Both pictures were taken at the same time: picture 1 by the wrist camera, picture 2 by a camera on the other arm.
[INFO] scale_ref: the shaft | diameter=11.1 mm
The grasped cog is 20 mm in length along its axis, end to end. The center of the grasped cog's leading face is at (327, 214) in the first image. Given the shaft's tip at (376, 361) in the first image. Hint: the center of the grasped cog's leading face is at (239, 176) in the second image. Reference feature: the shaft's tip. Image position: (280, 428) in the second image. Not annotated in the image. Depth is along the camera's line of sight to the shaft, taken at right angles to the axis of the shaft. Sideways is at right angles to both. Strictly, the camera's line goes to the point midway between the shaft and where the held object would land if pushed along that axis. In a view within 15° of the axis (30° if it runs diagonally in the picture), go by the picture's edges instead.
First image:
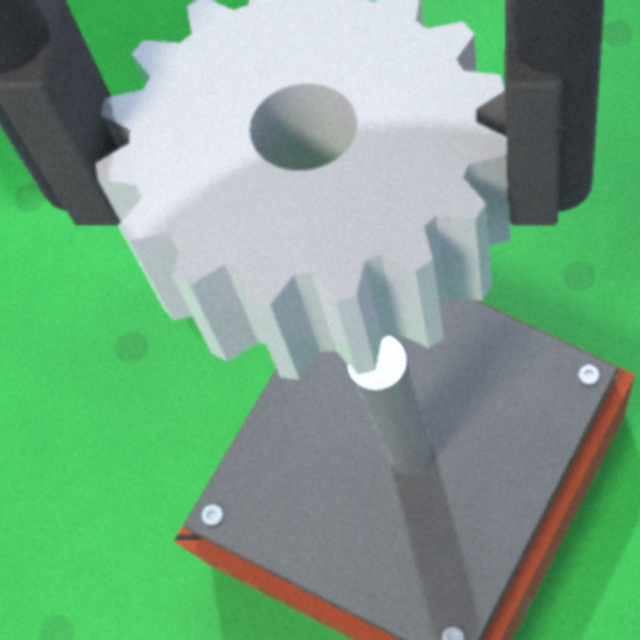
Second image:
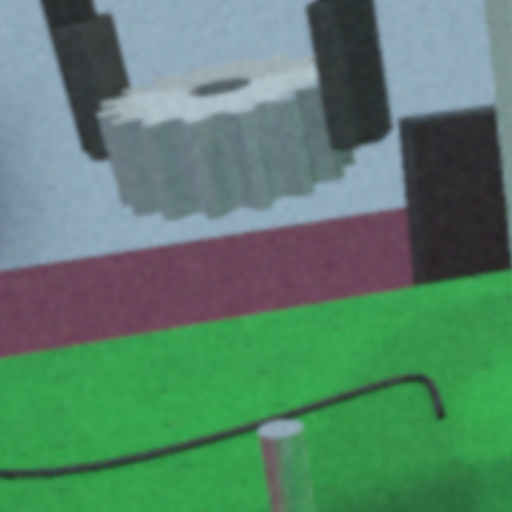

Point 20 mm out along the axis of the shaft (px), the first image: (362, 324)
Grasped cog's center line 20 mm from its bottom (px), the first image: (303, 126)
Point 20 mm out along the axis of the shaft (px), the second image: (269, 351)
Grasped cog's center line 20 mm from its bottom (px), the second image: (219, 87)
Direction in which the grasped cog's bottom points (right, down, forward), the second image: [0.15, 0.86, 0.48]
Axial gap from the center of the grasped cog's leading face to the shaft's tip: 61.7 mm
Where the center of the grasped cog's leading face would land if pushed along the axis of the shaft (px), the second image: (276, 429)
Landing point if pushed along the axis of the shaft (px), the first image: (379, 356)

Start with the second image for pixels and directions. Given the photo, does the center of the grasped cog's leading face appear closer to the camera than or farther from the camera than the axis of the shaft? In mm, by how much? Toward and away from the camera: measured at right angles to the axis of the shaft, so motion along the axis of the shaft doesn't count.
Closer, 0.6 mm

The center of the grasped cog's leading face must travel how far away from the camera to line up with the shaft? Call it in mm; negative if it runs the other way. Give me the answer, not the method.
0.6

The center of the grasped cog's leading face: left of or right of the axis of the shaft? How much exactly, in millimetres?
Left, 1.0 mm

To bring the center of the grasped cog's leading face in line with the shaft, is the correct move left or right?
Right

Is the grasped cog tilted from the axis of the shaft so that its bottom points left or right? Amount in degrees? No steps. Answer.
Right, 4°

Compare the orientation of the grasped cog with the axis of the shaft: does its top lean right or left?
Left

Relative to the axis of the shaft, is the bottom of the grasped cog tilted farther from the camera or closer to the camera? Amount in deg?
Farther, 7°

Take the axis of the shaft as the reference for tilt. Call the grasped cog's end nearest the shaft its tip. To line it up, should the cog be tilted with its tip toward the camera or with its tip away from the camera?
Tilt it 7° with its tip toward the camera.

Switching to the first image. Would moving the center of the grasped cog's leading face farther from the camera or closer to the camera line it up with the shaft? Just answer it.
Closer

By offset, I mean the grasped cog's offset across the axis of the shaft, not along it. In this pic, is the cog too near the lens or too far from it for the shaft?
Too far

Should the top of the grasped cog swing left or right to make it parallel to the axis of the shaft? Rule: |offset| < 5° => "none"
none

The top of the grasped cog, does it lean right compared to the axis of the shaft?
Yes
